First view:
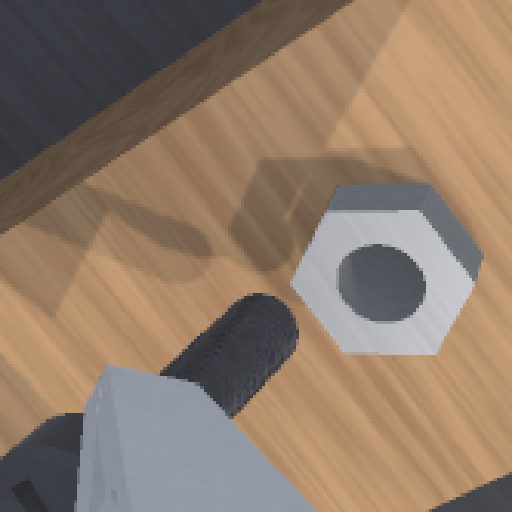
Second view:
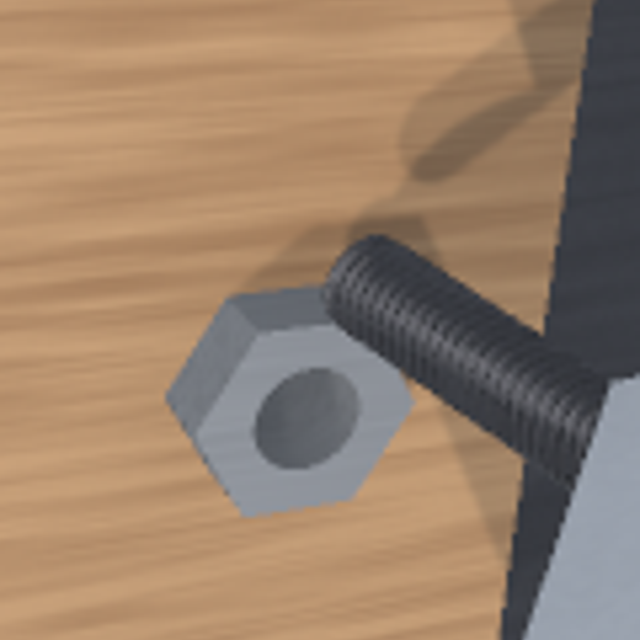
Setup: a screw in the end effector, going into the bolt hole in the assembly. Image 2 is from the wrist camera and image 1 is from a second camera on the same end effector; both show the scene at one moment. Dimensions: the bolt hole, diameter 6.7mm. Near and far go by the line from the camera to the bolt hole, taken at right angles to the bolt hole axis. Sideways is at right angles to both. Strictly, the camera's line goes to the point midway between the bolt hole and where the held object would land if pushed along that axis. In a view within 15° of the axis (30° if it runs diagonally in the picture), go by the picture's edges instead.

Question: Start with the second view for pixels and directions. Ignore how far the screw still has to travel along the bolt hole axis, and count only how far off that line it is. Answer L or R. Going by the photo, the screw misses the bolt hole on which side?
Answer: R

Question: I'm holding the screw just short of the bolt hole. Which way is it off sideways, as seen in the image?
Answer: Right.

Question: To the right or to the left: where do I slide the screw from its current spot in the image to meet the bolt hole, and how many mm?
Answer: To the left, 7.7 mm

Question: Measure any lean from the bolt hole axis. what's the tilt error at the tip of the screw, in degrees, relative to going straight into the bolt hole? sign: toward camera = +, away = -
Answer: +6°

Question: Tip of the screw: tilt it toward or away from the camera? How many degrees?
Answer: Away, 6°

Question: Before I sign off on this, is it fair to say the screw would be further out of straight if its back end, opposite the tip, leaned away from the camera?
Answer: Yes

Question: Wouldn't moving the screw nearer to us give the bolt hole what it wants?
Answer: No

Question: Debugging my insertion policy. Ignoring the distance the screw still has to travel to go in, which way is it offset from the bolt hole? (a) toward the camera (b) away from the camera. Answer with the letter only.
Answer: a

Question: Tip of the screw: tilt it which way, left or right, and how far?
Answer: 8° to the right
